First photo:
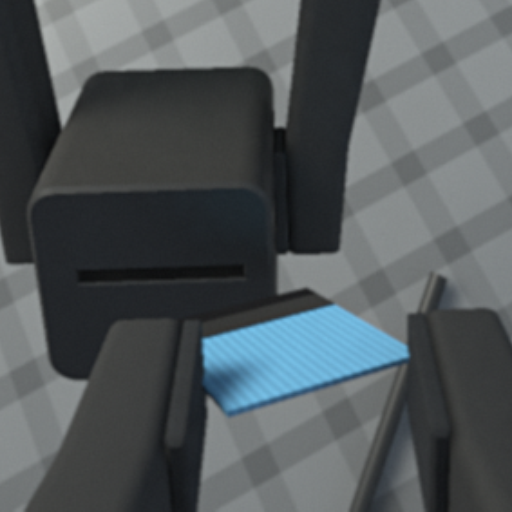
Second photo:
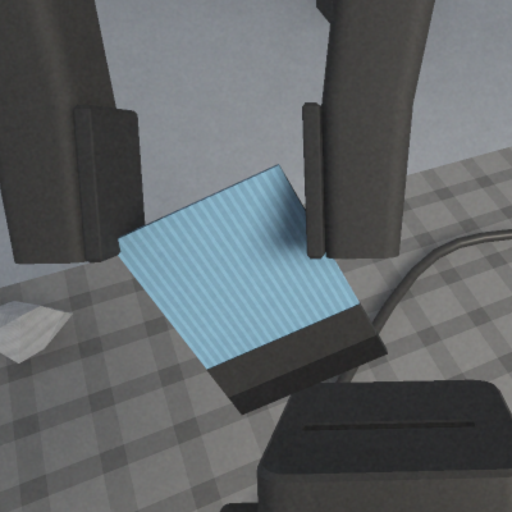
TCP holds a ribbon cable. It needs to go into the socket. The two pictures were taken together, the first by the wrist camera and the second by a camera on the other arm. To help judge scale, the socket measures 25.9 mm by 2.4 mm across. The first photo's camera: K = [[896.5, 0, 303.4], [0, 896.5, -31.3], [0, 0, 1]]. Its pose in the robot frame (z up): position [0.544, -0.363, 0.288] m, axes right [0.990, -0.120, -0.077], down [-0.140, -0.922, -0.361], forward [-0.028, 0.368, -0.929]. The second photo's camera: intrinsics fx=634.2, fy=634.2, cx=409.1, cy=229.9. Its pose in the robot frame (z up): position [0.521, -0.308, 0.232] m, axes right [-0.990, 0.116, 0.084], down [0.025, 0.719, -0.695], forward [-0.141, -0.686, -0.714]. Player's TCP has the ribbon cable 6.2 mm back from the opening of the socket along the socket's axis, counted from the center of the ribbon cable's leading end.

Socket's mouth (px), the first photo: [161, 275]
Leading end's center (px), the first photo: [232, 309]
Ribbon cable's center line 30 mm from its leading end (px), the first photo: [315, 374]
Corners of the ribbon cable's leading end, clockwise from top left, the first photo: [151, 326], [306, 287], [307, 294], [152, 334]
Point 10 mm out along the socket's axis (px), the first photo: [152, 320]
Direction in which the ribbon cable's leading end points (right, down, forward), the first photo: [-0.40, 0.09, 0.91]
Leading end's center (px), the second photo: [314, 382]
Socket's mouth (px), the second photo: [389, 424]
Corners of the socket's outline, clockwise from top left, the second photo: [304, 423], [473, 419], [475, 426], [301, 430]
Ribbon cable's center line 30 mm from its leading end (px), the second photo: [207, 225]
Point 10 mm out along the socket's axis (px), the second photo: [388, 359]
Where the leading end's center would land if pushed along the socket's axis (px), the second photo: [315, 421]
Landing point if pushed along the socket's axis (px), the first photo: [234, 282]
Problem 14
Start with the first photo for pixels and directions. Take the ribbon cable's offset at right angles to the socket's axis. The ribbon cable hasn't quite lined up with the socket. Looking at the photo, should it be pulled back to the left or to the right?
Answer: It should be pulled back to the left.
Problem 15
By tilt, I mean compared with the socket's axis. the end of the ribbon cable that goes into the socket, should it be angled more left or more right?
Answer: right
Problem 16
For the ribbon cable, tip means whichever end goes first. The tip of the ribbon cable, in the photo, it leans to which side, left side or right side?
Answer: left
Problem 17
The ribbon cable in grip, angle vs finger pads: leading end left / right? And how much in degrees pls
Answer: Left, 23 degrees
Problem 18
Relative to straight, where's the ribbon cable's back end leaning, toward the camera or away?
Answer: It's leaning toward the camera.
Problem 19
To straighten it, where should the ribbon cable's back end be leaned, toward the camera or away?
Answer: It should be leaned away from the camera.
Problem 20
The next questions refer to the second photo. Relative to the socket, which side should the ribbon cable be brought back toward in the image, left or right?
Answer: Right
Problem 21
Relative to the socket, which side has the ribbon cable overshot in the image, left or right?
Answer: Left
